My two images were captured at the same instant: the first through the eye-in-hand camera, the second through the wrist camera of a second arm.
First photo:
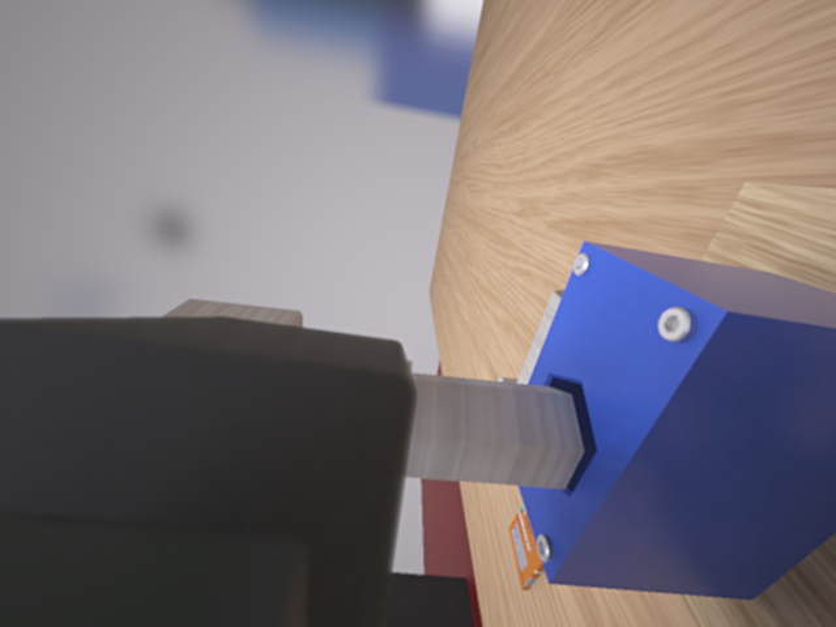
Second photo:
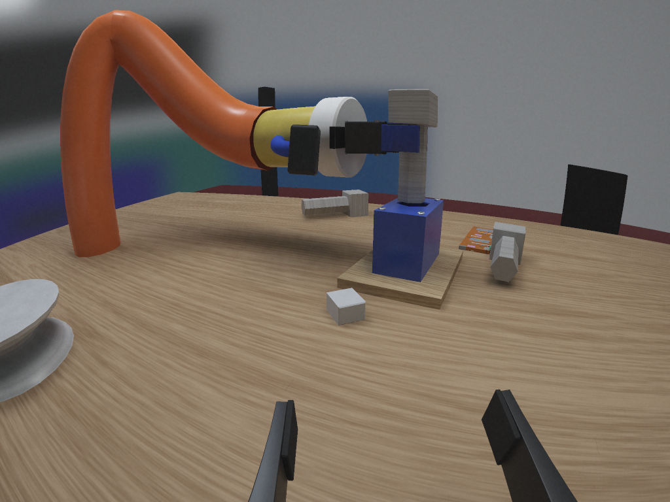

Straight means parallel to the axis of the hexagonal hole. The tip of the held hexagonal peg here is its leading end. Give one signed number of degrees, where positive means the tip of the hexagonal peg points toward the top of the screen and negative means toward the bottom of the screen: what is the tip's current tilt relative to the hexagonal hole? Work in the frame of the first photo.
2
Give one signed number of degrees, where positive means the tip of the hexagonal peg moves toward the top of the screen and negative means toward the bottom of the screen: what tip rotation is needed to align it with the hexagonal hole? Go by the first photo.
-2
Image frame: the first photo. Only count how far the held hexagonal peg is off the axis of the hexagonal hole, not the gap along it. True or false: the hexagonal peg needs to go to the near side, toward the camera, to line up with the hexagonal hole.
False
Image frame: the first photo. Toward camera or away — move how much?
1.6 mm away from the camera.
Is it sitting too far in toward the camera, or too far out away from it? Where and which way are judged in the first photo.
Too far in toward the camera
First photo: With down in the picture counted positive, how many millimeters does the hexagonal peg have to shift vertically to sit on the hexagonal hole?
-1.3 mm
